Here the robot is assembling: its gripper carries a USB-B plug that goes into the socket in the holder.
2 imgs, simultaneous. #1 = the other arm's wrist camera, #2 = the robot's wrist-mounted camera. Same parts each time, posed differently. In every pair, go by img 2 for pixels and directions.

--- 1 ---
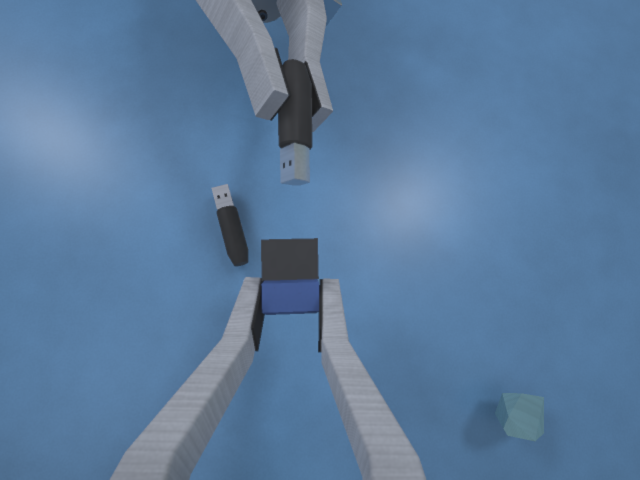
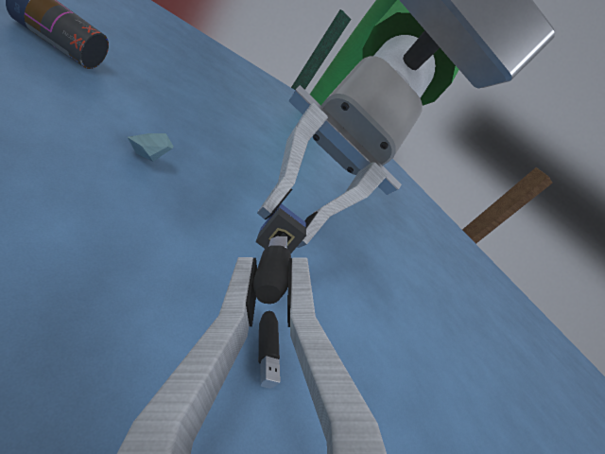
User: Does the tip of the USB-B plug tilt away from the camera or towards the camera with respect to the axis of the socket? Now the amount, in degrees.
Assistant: Towards, 2 deg

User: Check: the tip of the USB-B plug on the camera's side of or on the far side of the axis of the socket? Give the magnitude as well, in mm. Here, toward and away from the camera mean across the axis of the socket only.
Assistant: Camera's side, 4.4 mm
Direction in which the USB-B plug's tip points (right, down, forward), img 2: [0.02, -0.34, 0.94]

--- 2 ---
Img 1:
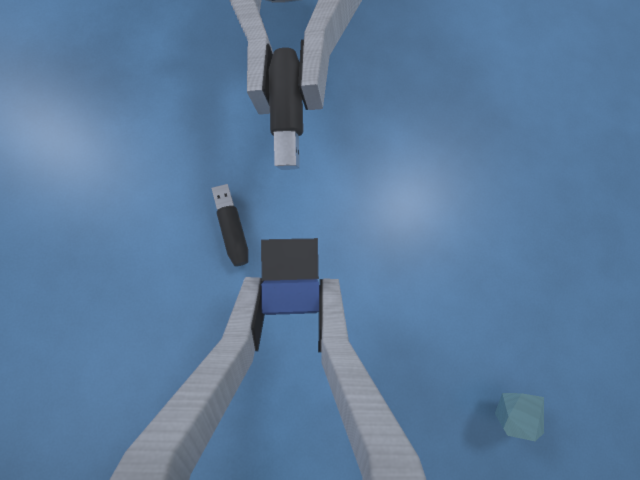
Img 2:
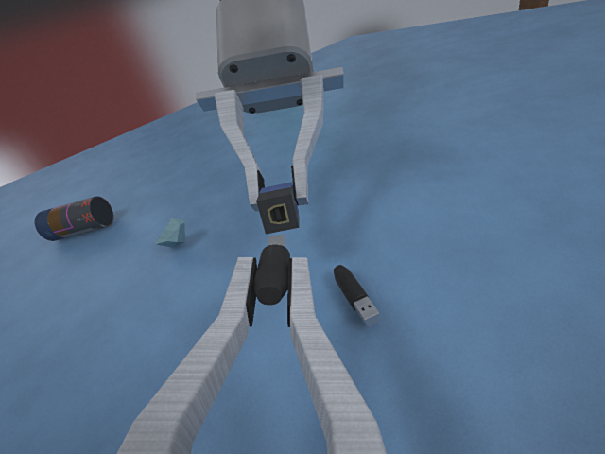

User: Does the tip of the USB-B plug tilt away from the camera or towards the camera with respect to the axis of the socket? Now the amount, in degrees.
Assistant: Away, 2 deg

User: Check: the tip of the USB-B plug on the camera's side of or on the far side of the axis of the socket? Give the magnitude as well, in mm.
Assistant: Far side, 3.1 mm
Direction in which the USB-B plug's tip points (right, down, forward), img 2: [-0.01, -0.37, 0.93]
